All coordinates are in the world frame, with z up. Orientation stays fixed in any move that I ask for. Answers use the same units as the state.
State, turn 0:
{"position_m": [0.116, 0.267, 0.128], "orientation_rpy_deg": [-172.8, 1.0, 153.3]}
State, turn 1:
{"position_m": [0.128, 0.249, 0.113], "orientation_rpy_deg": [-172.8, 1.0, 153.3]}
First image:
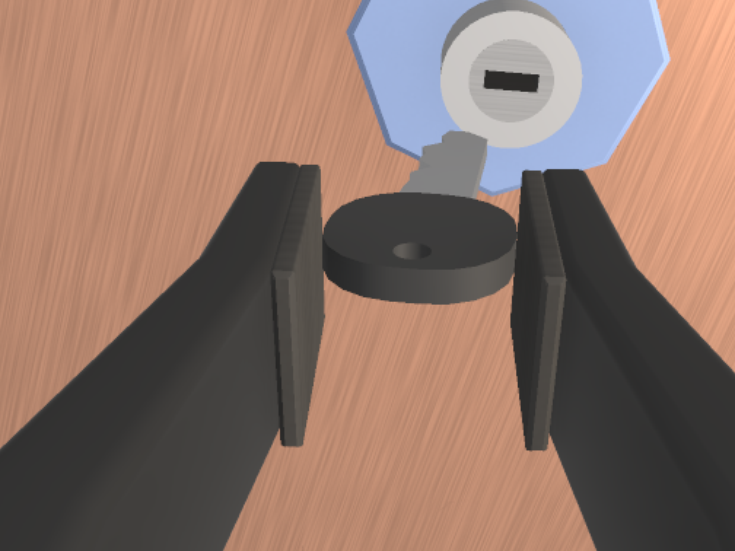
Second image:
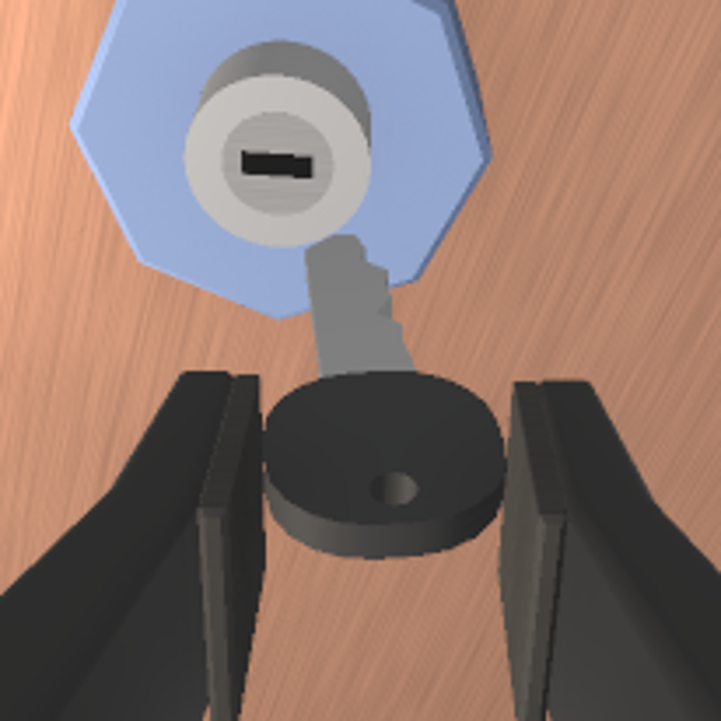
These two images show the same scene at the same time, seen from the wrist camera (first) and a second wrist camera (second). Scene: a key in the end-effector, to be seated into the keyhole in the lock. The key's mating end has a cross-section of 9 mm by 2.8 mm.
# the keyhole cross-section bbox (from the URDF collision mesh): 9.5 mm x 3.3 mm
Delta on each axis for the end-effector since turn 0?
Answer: [0.012, -0.018, -0.015]
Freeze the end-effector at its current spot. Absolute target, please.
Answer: [0.128, 0.249, 0.113]
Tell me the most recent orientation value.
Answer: [-172.8, 1.0, 153.3]
